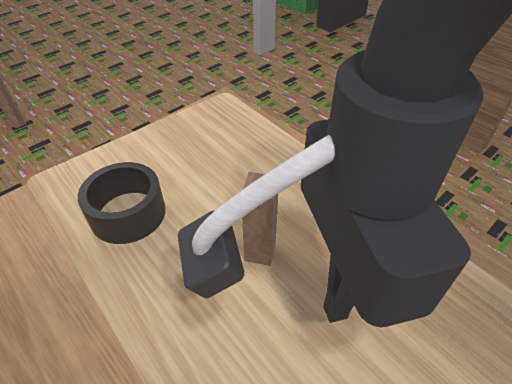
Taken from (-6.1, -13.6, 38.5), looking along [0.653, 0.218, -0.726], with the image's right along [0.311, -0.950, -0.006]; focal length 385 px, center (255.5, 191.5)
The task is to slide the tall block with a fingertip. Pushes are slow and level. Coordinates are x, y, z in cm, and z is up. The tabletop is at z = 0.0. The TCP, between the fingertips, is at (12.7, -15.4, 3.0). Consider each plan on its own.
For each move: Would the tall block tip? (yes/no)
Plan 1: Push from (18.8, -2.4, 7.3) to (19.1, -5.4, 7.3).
yes
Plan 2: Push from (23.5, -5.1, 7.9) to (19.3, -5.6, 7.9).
yes
